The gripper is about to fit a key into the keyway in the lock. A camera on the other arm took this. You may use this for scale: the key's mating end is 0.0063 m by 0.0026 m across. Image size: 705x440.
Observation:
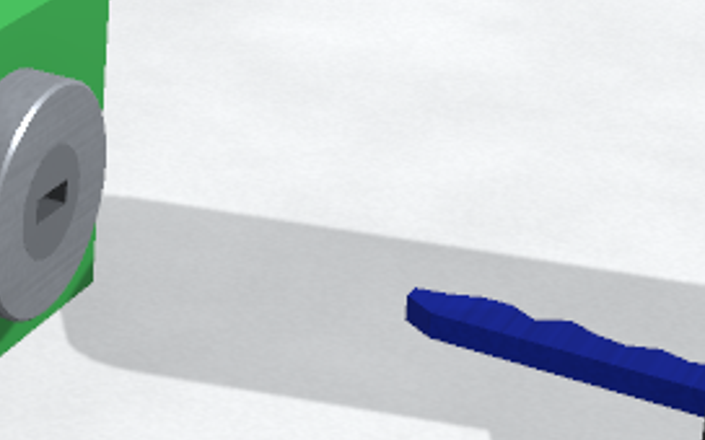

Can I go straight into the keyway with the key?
Yes. It's lined up and straight, so guide it straight in.

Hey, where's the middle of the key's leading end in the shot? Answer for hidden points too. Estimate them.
[409, 303]

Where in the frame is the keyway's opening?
[51, 201]

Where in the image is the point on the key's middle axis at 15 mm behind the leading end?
[575, 350]

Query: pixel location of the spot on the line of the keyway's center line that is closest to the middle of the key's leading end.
[409, 303]

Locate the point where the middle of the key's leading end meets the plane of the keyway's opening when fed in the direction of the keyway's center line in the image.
[51, 202]
